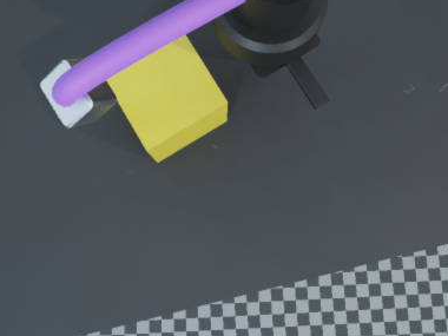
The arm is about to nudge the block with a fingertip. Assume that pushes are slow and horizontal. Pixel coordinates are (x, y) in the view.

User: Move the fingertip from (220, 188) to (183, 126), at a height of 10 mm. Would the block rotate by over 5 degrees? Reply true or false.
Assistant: false
